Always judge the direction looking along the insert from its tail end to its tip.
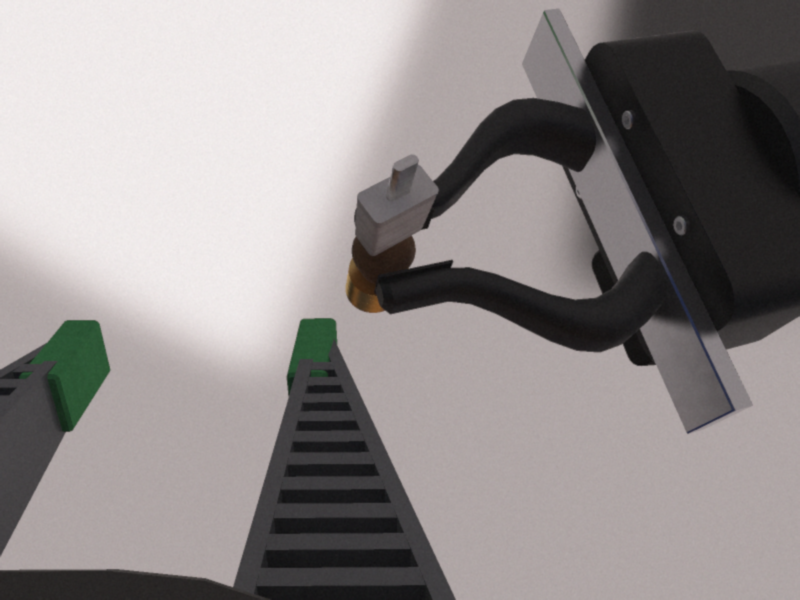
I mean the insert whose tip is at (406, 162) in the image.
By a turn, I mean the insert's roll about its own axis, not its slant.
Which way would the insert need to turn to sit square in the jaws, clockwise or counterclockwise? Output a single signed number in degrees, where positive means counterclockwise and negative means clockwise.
18
